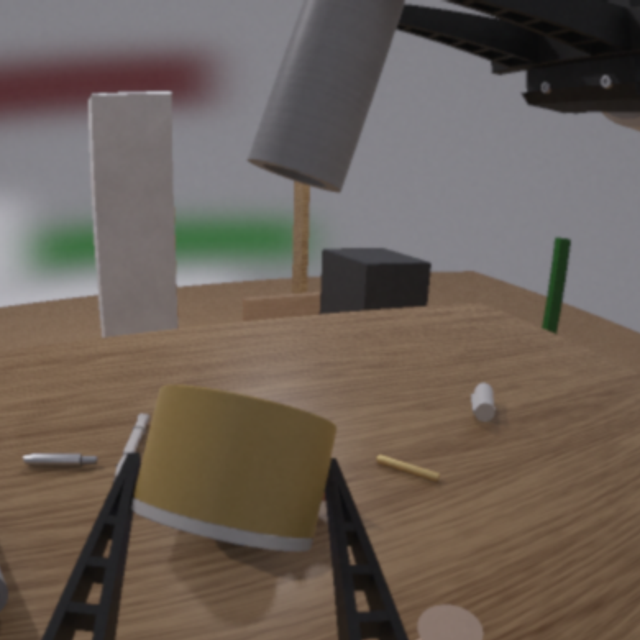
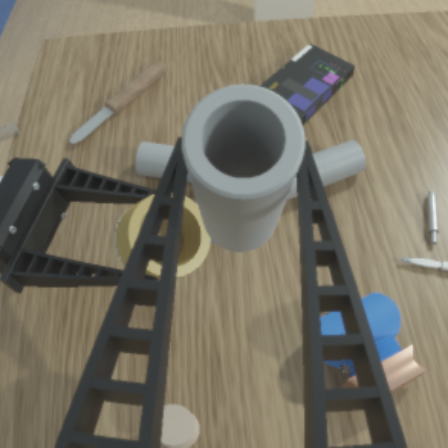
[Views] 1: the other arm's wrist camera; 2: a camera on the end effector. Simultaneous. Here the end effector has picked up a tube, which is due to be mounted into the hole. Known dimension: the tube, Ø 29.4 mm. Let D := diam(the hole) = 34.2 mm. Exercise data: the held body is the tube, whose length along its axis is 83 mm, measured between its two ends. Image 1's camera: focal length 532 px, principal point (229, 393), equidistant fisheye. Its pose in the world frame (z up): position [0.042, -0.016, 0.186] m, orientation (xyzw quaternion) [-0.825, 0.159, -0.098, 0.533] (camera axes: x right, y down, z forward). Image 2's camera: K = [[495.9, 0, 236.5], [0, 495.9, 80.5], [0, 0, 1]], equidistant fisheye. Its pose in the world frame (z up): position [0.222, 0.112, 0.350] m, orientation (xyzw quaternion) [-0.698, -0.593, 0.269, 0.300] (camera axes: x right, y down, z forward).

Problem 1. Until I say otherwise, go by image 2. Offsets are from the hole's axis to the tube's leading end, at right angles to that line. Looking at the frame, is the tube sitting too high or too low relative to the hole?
Too low

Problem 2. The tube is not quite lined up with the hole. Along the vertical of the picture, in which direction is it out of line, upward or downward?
Downward

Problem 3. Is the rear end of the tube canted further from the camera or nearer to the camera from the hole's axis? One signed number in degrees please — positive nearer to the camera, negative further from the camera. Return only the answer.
24.0

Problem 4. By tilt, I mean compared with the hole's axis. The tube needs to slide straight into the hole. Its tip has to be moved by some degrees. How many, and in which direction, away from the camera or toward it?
24.0 degrees, toward the camera.

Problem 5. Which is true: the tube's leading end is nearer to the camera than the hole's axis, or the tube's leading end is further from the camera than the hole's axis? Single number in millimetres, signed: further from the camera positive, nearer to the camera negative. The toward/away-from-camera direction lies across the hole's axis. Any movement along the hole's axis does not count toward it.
3.5

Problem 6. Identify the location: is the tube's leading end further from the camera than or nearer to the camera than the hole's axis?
Further

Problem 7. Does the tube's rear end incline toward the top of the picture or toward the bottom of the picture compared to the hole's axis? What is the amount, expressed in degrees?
Up, 12.0°

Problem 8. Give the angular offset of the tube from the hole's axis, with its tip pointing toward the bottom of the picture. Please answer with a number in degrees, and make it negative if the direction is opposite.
12.0

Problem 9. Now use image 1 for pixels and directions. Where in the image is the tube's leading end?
(294, 175)

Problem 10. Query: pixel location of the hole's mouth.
(248, 408)

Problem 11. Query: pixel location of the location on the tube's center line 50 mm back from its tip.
(344, 30)

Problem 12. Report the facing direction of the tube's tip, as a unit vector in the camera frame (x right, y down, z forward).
[-0.31, 0.90, 0.30]

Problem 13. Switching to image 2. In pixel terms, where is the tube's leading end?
(240, 215)

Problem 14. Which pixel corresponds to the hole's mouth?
(170, 234)

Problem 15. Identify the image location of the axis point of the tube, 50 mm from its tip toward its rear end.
(241, 178)

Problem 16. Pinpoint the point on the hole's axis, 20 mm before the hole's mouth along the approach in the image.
(184, 230)

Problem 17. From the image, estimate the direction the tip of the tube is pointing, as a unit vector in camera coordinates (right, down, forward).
[0.00, 0.47, 0.88]

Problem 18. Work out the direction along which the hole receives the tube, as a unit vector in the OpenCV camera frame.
[-0.45, 0.38, 0.81]

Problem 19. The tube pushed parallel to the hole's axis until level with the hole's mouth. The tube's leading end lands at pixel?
(177, 235)

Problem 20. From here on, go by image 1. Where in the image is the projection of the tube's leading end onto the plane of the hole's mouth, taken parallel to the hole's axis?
(242, 409)

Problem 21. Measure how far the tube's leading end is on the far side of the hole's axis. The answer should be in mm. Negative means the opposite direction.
3.5

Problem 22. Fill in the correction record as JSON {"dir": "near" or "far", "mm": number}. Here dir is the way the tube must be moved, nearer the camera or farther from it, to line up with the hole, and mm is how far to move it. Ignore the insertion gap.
{"dir": "near", "mm": 3.5}

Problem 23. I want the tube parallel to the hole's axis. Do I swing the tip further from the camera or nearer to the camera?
Nearer
